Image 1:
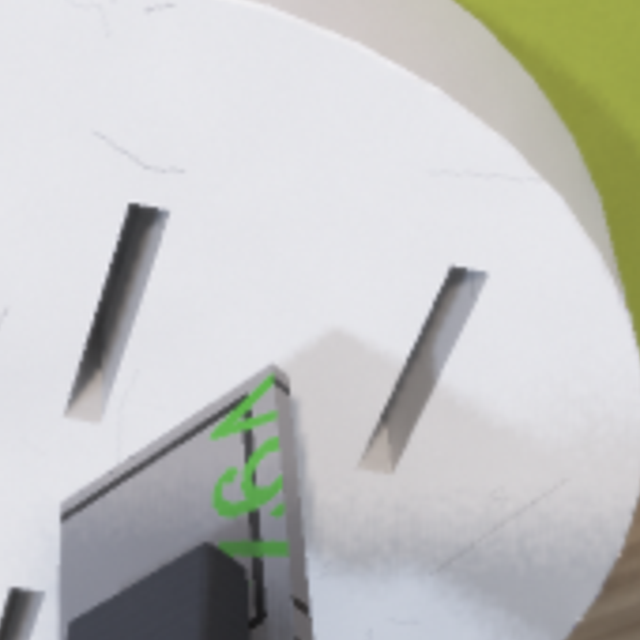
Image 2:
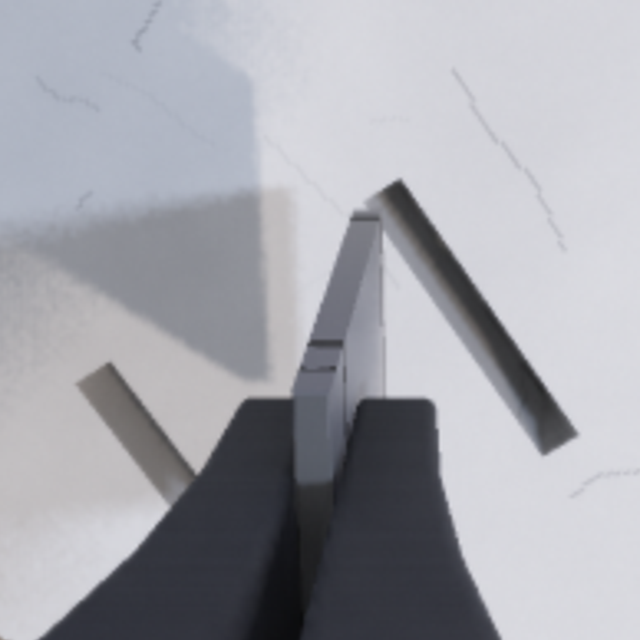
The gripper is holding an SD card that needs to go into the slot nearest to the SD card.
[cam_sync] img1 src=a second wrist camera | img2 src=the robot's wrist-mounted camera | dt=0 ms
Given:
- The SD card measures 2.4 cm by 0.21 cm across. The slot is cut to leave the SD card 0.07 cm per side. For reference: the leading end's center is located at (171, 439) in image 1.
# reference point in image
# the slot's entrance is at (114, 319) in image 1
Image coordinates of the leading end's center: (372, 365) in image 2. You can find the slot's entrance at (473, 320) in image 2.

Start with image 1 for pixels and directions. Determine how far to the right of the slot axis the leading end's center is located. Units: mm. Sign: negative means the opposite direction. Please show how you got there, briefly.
Leading end at (171, 439), slot at (114, 319)
Gap along the axis ≈ 9.3 mm
Pushed straight in, it lands at (170, 363)
Its miss has a component of 56.2 px right
Scale that way ≈ 11.6 px/mm
Offset = 56.2 / 11.6 = 4.8 mm
Answer: 4.8
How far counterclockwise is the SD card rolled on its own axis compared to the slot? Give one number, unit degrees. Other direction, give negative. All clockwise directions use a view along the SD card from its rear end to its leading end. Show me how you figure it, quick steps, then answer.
Across its leading end, its midline runs from (69, 506) to (280, 367)
Matched to the slot, that would run from (137, 532) to (208, 336)
So it's rolled about 33° clockwise
Answer: -33
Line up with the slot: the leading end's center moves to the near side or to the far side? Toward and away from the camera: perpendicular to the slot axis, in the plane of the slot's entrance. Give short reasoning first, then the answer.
Image 1: leading end at (171, 439), slot at (114, 319)
Image 2: leading end at (372, 365), slot at (473, 320)
Let g be the gap along the axis, d the offset away from image 1's camera, and s the offset to the right in image 1
s ≈ 4.8 mm
In image 1 it looks 10.0 mm out along the axis: 0.67 g + 0.74 d - 0.02 s = 10.0
In image 2 it looks 3.9 mm out along the axis: 0.36 g - 0.58 d + 0.74 s = 3.9
Solving: g = 9.3 mm, d = 5.2 mm
Answer: near side
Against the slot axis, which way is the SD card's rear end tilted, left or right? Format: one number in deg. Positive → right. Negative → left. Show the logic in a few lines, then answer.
Leading end at (171, 439)
10 mm back along its center line: (174, 528)
If it were straight, that would be at (172, 528)
The difference has a component of 1.9 px right
At about 12.44 px/mm, that's 1.9 / 12.44 = 0.2 mm
Its rear end leans asin(0.2 / 10) = 1° that way, so its leading end points left
Answer: 1
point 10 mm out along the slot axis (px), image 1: (112, 401)
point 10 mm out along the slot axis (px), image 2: (468, 369)
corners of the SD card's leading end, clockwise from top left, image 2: (353, 208), (382, 209), (389, 514), (361, 513)
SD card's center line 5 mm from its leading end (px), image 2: (365, 393)
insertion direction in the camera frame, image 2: [0.01, -0.26, 0.96]
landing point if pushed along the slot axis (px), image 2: (382, 320)
